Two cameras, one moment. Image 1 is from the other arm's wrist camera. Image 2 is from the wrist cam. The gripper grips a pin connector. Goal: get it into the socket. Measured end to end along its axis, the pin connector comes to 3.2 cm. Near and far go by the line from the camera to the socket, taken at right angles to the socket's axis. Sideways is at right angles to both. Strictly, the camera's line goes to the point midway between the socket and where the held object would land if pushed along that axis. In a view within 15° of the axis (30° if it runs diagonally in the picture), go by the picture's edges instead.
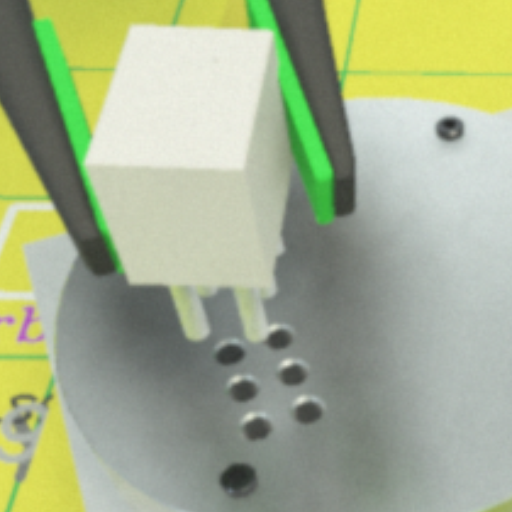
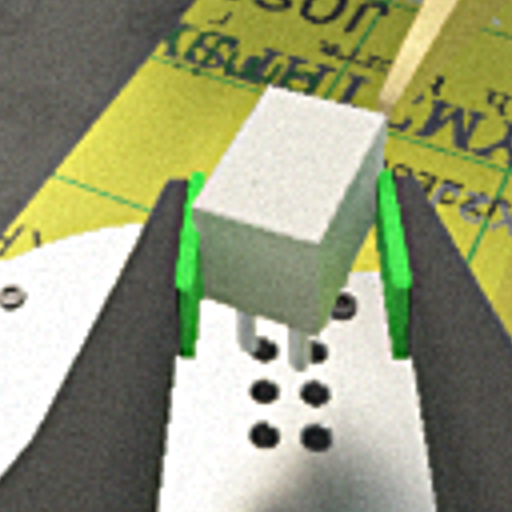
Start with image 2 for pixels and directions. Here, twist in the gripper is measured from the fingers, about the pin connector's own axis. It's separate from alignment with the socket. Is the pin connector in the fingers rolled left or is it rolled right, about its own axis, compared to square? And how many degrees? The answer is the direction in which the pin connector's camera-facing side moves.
left, 23 deg
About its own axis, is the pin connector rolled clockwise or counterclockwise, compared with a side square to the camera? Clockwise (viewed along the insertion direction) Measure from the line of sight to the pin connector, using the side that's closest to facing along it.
clockwise
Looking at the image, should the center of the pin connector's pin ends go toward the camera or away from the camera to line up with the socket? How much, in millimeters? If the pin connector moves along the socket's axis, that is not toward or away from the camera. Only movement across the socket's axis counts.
away, 0.1 mm
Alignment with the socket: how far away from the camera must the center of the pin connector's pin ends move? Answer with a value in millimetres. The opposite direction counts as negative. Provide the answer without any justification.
+0.1
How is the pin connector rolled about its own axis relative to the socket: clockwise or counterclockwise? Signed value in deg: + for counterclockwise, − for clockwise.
-23
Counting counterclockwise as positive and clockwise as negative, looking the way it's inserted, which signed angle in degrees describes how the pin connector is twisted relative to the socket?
-23°
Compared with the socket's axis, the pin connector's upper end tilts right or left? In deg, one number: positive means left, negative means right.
+3
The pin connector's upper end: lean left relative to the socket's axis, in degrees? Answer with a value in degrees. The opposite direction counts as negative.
+3
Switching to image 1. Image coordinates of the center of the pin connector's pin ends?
(236, 289)
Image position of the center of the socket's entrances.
(267, 380)
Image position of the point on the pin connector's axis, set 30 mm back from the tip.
(186, 104)
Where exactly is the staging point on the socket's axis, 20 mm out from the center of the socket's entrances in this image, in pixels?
(236, 289)
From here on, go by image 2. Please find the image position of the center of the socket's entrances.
(289, 391)
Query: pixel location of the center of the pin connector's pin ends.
(294, 313)
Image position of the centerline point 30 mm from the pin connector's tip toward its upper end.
(292, 167)
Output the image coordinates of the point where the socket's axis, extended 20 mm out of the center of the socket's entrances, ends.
(294, 312)
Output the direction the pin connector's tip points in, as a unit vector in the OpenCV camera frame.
[0.08, 0.74, 0.67]
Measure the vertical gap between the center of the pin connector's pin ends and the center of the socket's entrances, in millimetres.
20.0 mm
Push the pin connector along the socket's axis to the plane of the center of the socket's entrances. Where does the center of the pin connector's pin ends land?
(289, 392)
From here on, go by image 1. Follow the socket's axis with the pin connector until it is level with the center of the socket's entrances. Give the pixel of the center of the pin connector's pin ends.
(267, 380)
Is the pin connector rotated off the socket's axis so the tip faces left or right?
left
